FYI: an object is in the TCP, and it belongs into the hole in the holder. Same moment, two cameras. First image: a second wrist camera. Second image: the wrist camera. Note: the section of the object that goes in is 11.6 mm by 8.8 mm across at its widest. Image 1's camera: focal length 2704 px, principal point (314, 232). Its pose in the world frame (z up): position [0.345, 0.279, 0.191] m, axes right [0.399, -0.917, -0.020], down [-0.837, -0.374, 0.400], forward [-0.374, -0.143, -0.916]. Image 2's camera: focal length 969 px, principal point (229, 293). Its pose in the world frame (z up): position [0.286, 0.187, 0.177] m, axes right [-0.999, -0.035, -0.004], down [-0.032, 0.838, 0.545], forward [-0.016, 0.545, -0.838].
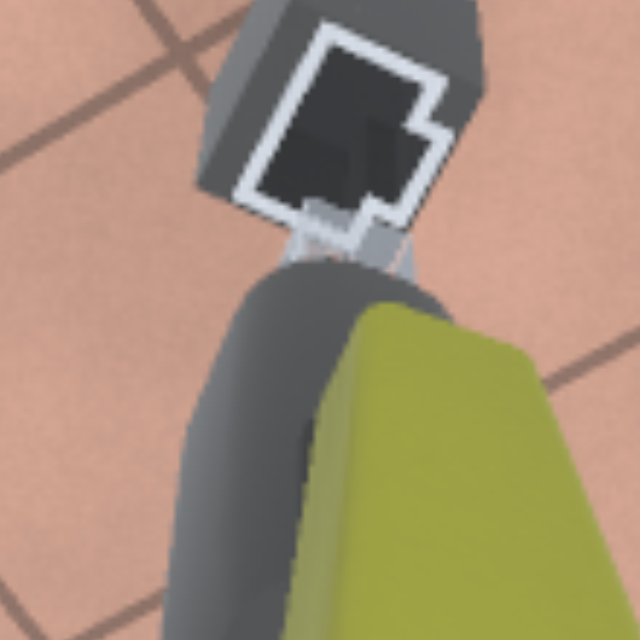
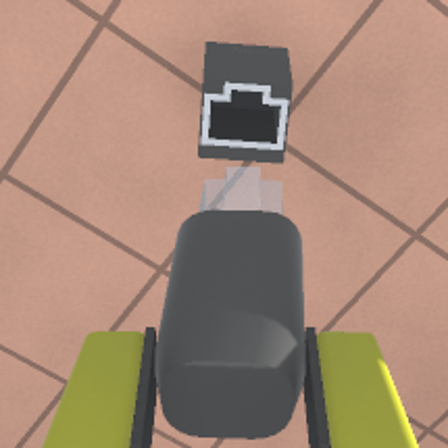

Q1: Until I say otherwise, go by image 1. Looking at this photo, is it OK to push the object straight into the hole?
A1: No. Tilt the object's tail end 3° away from the viewer, pivoting on its leading end. Roll it 5° clockwise, as seen from its tail end. Shift the object 0.0006 m to the right and 0.0006 m away from the viewer. Then push it straight in.
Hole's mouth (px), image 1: (338, 139)
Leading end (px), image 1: (323, 299)
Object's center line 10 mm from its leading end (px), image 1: (322, 368)
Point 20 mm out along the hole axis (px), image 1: (335, 258)
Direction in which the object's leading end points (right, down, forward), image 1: [0.01, -0.36, 0.93]
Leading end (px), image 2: (243, 198)
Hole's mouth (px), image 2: (244, 122)
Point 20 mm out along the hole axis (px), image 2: (245, 172)
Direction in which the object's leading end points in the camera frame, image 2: [0.05, -0.55, 0.84]
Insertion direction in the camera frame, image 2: [0.00, -0.55, 0.84]
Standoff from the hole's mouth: 0.0273 m
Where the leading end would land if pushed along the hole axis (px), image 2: (242, 126)
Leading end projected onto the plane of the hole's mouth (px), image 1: (330, 130)
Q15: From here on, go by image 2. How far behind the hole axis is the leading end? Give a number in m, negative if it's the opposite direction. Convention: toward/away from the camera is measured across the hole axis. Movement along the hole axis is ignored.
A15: 0.0008
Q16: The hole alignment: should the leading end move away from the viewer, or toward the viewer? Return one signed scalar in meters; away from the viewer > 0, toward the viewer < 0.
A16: -0.0008
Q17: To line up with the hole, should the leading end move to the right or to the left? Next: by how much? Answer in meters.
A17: Right, 0.0004 m
